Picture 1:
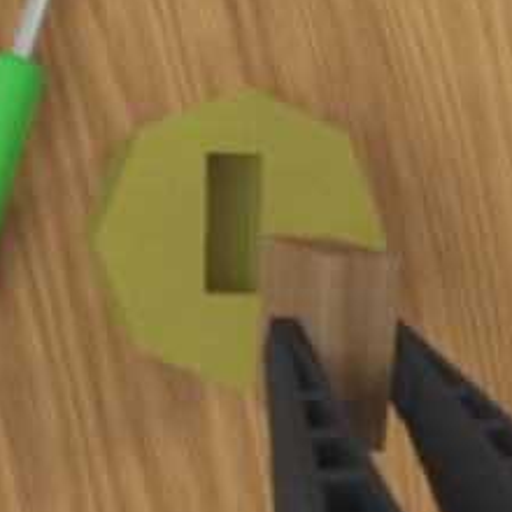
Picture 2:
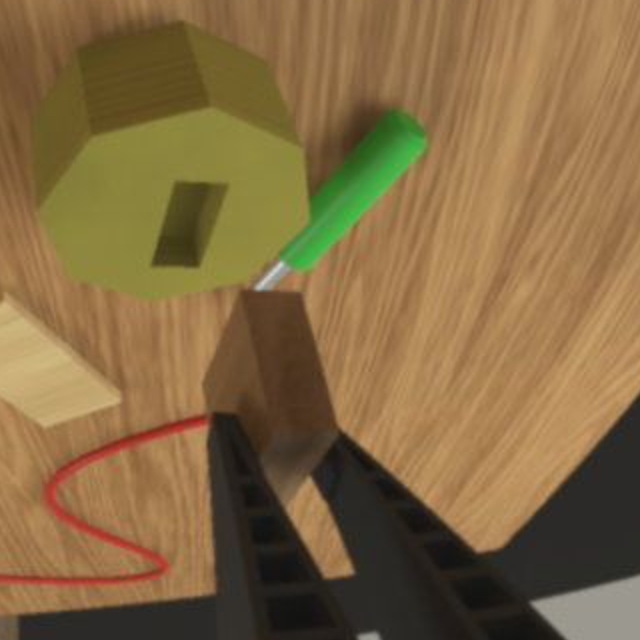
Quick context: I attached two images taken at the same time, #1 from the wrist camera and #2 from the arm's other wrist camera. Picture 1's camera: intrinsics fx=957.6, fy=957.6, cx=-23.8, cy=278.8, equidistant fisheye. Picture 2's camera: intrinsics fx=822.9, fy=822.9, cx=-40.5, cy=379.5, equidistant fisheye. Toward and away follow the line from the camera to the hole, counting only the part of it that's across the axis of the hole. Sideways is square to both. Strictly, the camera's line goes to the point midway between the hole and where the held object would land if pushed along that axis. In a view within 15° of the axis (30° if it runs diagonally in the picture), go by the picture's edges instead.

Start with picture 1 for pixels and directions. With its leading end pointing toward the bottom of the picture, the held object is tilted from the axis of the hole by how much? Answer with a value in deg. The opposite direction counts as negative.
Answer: -4
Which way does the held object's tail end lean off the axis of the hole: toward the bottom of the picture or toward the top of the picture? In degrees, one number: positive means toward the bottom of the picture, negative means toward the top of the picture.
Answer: 4
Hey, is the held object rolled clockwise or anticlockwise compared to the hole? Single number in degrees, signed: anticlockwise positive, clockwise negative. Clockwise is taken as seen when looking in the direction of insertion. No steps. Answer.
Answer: 0
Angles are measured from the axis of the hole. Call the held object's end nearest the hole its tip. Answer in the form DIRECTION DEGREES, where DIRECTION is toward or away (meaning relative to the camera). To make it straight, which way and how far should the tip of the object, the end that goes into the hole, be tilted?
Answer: away 2
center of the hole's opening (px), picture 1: (234, 223)
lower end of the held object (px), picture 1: (289, 320)
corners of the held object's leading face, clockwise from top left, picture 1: (260, 235), (325, 235), (315, 401), (252, 403)
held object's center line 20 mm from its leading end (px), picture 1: (332, 343)
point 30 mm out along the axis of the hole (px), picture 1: (276, 225)
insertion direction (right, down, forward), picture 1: [0.00, -0.07, 1.00]
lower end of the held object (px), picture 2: (248, 339)
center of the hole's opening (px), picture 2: (188, 227)
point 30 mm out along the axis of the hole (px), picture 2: (210, 331)
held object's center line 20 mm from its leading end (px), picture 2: (267, 428)
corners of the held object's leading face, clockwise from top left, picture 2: (239, 287), (300, 290), (255, 383), (201, 382)
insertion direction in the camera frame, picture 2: [0.00, -0.86, 0.51]
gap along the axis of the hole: 43 mm
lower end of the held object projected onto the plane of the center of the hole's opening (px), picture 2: (209, 179)
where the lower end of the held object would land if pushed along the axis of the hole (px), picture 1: (227, 298)
